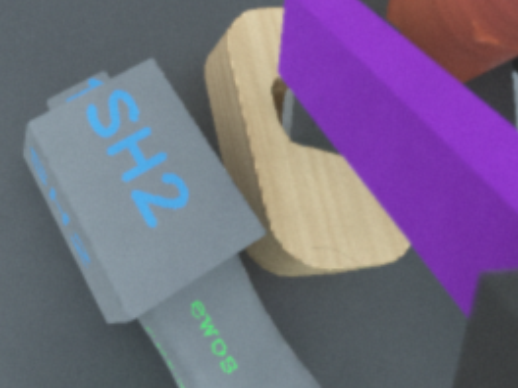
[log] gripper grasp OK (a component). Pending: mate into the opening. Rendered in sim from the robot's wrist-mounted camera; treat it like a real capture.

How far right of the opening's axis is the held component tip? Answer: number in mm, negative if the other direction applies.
0.2
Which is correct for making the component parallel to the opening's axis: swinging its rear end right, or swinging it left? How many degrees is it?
1° right
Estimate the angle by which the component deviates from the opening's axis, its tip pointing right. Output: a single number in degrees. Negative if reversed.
1
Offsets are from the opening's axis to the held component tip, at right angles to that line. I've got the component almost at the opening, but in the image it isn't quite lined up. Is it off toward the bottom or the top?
bottom
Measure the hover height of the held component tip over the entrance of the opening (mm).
2.4
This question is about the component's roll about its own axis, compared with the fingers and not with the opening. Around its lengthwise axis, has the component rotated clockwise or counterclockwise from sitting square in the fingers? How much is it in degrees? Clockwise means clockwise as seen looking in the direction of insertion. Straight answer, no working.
20° clockwise
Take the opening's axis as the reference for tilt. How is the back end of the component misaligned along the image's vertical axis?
Tilted down
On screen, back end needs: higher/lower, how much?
Higher, 2°
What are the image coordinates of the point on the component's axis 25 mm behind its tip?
(346,86)
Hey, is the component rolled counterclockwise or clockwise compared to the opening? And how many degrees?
20° clockwise
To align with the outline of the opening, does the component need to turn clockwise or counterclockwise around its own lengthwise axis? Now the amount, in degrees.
20° counterclockwise
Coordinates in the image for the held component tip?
(303,115)
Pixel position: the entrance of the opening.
(296,105)
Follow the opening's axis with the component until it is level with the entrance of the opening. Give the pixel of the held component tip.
(299,118)
